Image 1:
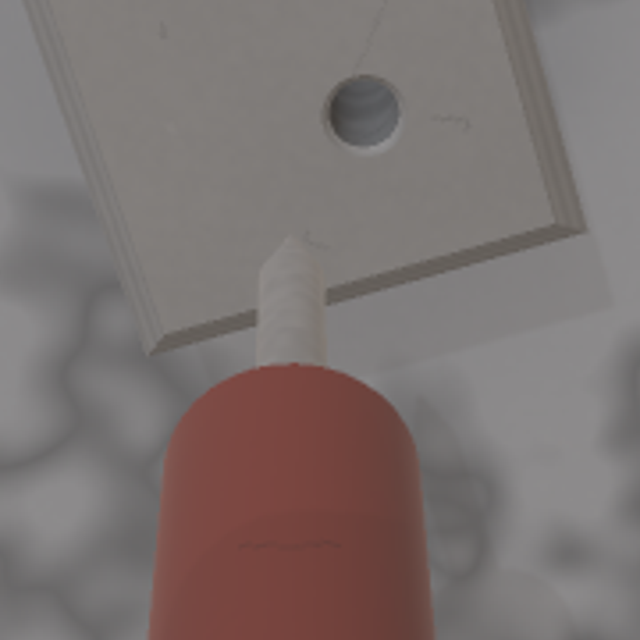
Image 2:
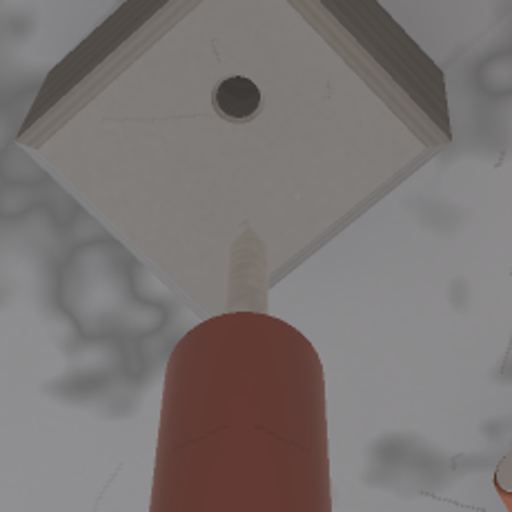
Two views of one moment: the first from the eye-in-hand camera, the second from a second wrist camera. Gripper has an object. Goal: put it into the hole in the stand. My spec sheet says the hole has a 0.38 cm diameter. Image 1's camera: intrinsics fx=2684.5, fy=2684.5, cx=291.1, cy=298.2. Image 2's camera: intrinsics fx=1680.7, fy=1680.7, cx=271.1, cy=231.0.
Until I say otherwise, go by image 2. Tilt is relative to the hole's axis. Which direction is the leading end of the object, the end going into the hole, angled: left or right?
left
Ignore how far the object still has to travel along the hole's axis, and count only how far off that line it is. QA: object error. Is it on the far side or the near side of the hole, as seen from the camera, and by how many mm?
Far side, 3.2 mm
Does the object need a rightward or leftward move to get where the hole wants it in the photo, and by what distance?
Leftward, 2.6 mm
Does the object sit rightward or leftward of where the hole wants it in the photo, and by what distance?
Rightward, 2.6 mm
